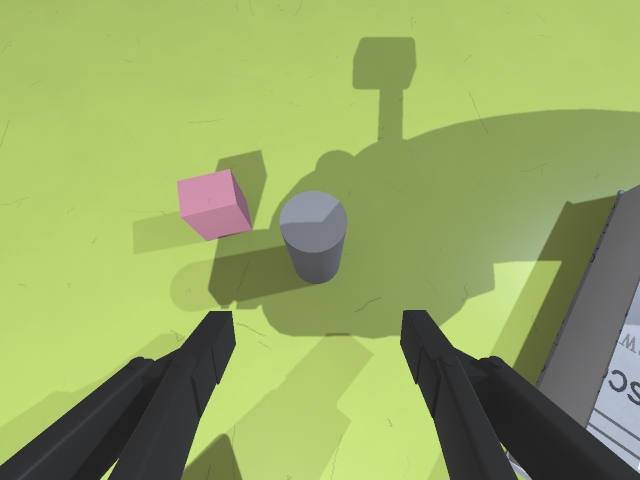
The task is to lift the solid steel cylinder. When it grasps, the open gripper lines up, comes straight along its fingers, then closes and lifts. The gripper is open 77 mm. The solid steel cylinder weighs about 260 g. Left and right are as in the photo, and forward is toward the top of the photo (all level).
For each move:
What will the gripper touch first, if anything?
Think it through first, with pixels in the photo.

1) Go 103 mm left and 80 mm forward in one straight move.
Path of the gripper's tip: (317, 327) to (135, 179)
Height above the table: 23 mm to 23 mm
After 39 mm, a finger hits the solid steel cylinder at (335, 260).
Answer: The solid steel cylinder
